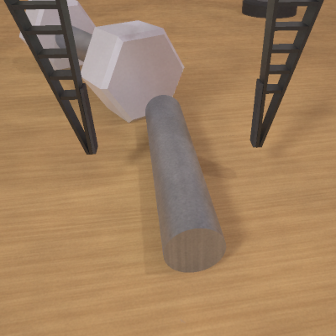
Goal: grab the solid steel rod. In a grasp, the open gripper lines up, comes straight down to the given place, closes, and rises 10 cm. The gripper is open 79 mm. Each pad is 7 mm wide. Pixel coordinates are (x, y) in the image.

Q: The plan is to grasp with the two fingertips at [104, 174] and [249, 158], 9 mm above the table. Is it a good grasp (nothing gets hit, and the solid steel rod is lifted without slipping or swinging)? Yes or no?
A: Yes
